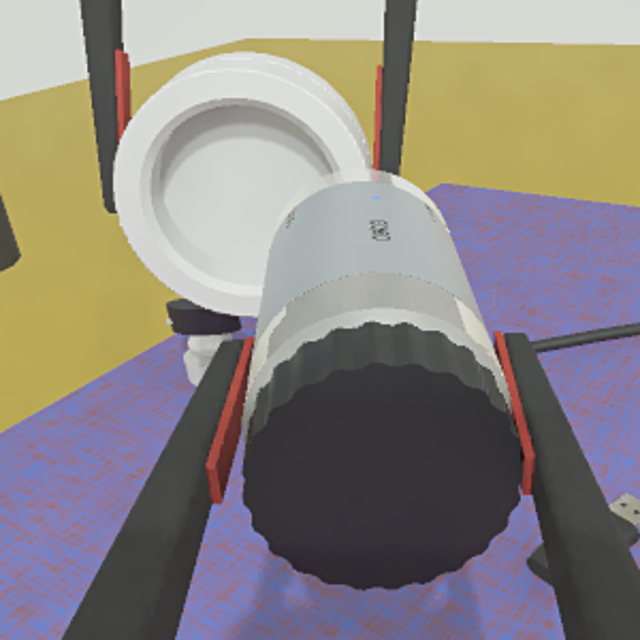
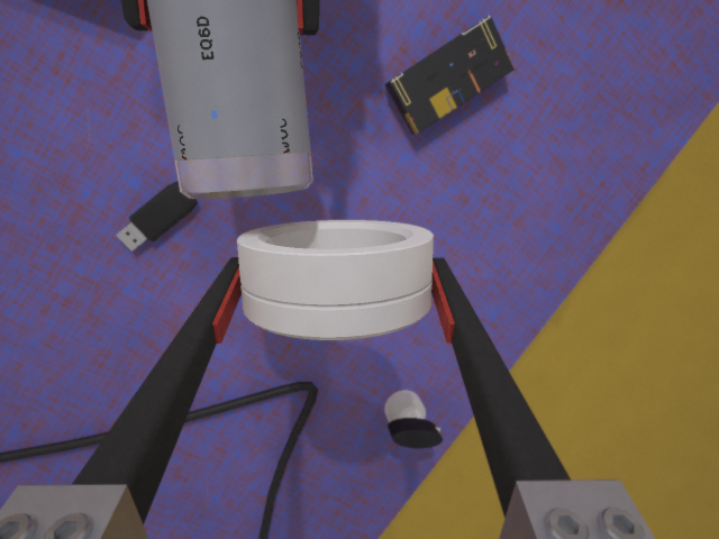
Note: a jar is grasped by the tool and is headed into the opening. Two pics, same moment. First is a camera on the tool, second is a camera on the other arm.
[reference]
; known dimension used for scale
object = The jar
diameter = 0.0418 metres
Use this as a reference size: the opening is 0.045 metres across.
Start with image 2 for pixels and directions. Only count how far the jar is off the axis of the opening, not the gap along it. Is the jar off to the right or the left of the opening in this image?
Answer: The left

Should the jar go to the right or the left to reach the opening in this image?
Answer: The right

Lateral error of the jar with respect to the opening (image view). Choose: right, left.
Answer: Left

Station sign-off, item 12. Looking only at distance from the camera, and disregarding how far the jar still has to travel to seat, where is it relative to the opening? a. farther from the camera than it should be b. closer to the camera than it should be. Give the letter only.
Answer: a

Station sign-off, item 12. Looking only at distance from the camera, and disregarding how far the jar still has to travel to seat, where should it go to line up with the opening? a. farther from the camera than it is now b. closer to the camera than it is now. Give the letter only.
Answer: b

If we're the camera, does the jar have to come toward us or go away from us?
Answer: toward us

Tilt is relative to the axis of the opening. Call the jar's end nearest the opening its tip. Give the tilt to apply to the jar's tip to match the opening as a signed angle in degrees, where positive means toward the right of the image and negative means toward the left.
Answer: -3°

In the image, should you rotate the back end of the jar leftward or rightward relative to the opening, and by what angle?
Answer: Rightward, 3°
